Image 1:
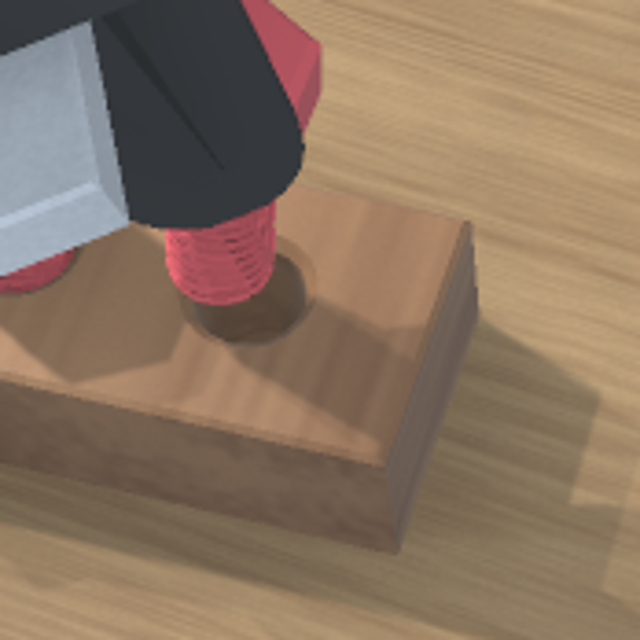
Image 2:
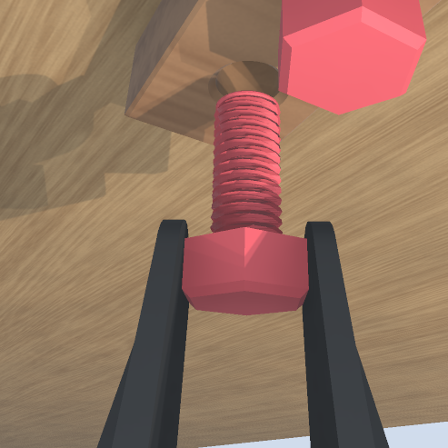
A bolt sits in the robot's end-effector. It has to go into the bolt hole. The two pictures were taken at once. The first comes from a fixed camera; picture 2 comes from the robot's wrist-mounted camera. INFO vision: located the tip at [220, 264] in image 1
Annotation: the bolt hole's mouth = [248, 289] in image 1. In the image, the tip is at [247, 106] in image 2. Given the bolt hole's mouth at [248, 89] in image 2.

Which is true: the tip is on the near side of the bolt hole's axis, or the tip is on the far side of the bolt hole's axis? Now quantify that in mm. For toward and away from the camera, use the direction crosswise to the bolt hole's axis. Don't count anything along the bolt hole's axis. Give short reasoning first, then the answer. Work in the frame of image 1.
Image 1: tip at [220, 264], bolt hole at [248, 289]
Image 2: tip at [247, 106], bolt hole at [248, 89]
Let g be the gap along the axis, d the offset away from image 1's camera, and s the offset to the right in image 1
s ≈ -2.4 mm
In image 1 it looks 3.3 mm out along the axis: 0.56 g + 0.83 d + 0.01 s = 3.3
In image 2 it looks 3.2 mm out along the axis: 0.77 g + 0.01 d + 0.64 s = 3.2
Solving: g = 6.2 mm, d = -0.1 mm
Answer: Near side, 0.1 mm
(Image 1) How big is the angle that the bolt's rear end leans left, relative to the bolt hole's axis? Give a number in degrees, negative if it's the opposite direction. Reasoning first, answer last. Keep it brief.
Tip at [220, 264]
10 mm back along its center line: [220, 208]
If it were straight, that would be at [209, 211]
The difference has a component of 10.4 px right
At about 9.4 px/mm, that's 10.4 / 9.4 = 1.1 mm
Its rear end leans asin(1.1 / 10) = 6° that way, so its tip points left
Answer: -6
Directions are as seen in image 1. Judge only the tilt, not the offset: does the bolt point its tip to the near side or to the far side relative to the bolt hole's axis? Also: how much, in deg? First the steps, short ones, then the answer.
If it were straight, the bolt would be seen about 35° from end-on
It's seen about 36° from end-on
Its rear end leans 36 - 35 = 1° to the far side, so its tip points to the near side
Answer: Near side, 1°
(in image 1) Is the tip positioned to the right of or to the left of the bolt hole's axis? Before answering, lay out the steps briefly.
Tip at [220, 264], bolt hole at [248, 289]
Gap along the axis ≈ 6.2 mm
Pushed straight in, it lands at [227, 295]
Its miss has a component of 22.0 px left
Scale that way ≈ 9.02 px/mm
Offset = 22.0 / 9.02 = 2.4 mm
Answer: Left
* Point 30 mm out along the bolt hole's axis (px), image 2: [245, 231]
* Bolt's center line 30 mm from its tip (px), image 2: [245, 268]
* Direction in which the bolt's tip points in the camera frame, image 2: [0.01, -0.91, 0.41]
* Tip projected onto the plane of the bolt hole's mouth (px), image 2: [248, 80]
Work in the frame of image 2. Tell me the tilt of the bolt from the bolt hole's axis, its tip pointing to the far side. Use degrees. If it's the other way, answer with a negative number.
-6
